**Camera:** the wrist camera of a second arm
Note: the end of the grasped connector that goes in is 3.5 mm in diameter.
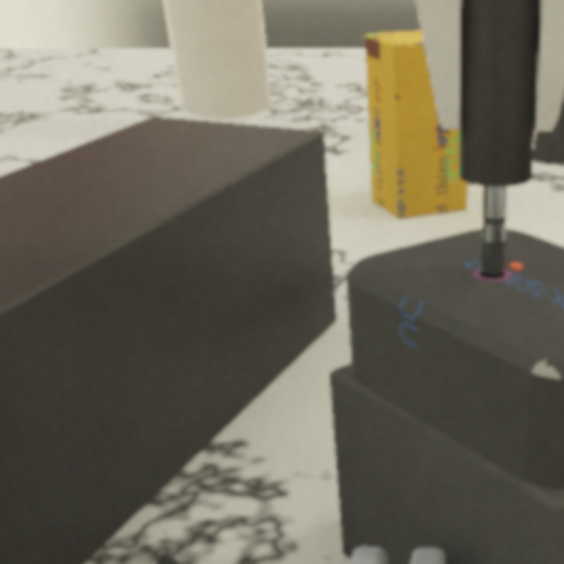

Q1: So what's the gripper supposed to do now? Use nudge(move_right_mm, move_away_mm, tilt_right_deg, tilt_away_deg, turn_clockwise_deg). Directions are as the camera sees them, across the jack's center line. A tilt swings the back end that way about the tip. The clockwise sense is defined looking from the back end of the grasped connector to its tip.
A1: nudge(0.0, 0.0, 0, 0, 0)

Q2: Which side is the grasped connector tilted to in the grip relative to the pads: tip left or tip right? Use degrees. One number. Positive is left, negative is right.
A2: 0
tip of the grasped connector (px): (492, 273)
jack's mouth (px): (492, 274)
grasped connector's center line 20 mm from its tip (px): (496, 131)
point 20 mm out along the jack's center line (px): (496, 133)
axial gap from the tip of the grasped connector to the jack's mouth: 0 mm
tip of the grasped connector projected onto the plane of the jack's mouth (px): (492, 274)
